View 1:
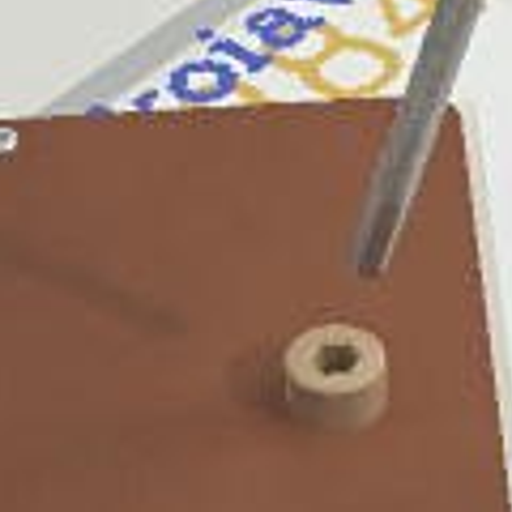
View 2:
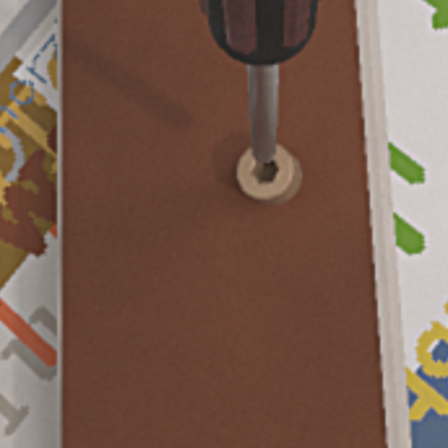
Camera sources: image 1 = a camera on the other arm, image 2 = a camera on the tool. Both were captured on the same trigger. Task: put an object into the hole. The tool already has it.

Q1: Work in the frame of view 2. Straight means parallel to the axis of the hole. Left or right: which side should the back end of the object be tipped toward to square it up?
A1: Left
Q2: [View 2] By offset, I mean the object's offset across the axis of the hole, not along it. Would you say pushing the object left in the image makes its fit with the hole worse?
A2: No
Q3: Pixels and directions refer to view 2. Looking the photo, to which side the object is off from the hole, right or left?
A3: Right
